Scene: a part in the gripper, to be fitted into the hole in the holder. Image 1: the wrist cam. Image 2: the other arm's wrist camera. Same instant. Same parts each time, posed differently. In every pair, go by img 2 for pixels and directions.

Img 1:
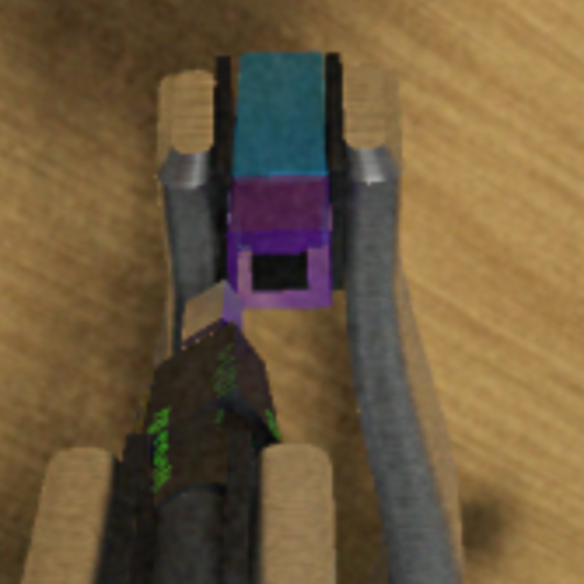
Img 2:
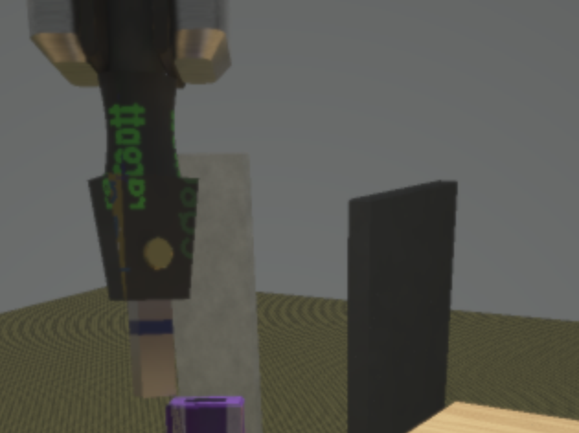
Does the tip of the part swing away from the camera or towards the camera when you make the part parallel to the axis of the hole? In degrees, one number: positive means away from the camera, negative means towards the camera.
0
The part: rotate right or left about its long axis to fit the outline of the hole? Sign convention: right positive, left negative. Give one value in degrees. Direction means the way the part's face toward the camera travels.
-32
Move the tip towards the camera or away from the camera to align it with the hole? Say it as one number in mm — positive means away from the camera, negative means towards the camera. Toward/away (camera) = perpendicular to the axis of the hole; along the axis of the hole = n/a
2
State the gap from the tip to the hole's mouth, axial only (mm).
1

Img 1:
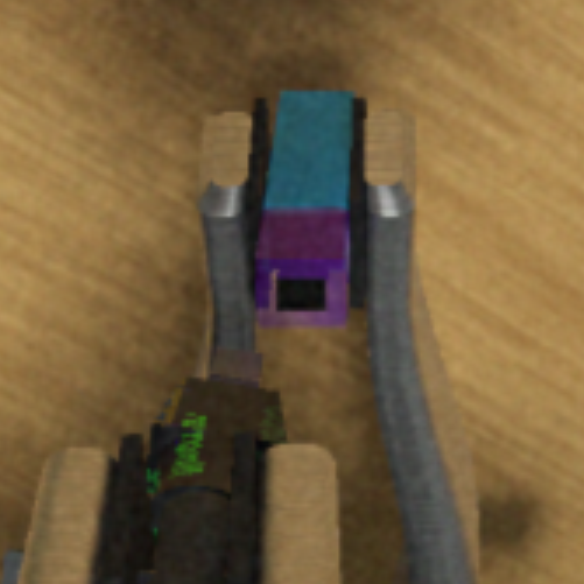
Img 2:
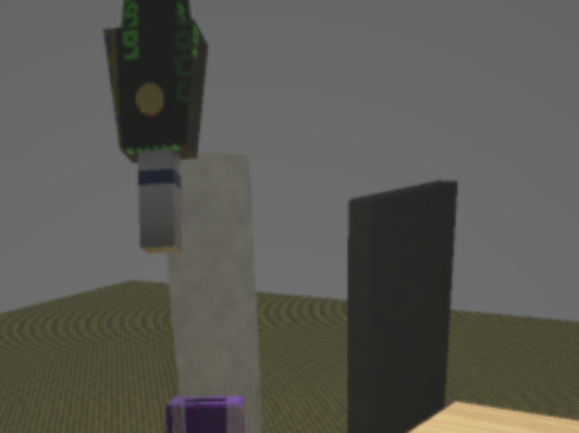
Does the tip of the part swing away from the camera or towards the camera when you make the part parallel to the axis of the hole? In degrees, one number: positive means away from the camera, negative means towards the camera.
10
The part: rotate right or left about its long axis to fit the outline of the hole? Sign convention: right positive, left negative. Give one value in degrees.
10
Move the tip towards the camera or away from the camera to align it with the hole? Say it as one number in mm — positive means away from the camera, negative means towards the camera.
-3
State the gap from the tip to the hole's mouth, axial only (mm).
18

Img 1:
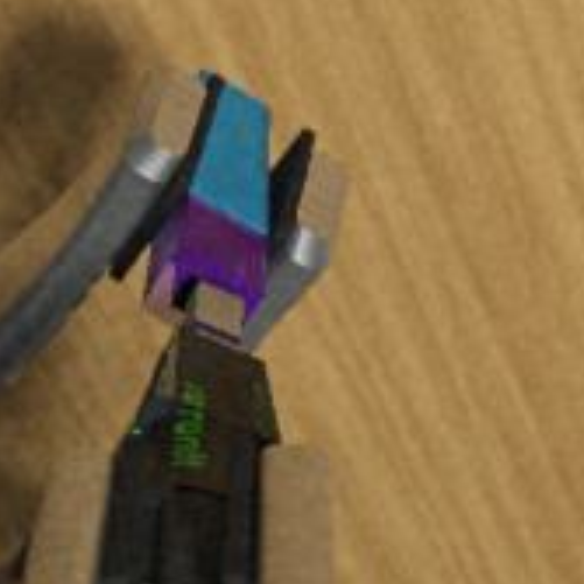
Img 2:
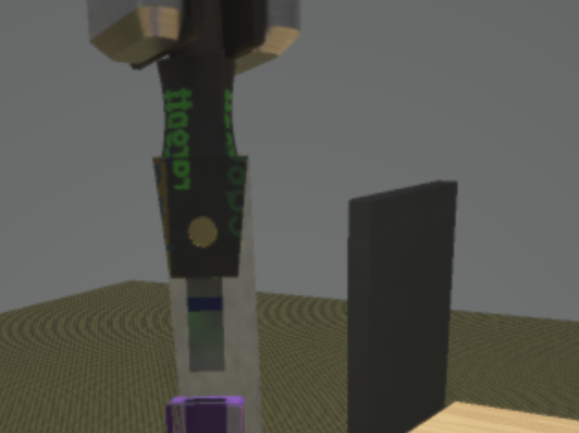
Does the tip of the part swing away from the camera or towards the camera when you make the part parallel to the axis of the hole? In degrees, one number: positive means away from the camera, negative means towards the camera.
0
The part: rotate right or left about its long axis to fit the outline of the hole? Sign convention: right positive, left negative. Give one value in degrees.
-5
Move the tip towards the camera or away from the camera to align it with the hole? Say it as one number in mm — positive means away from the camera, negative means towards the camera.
-2
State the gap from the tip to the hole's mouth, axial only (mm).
3
